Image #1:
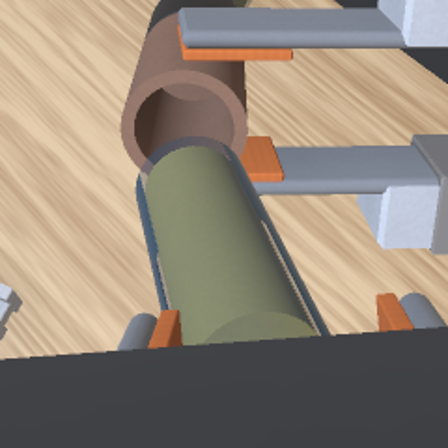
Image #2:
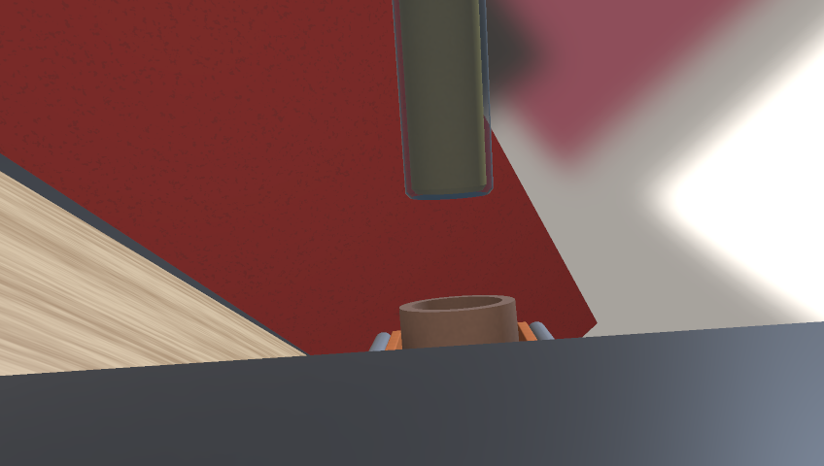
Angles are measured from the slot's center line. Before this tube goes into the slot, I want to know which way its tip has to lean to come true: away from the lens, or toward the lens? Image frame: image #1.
Toward the lens
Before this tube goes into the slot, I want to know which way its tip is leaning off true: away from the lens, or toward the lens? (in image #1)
Away from the lens
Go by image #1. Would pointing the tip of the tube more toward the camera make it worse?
No
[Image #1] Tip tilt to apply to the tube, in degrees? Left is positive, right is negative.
-12°
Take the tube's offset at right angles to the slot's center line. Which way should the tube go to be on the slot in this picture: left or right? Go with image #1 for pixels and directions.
left
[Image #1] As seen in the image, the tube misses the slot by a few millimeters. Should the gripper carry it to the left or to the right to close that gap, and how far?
To the left, 2 mm
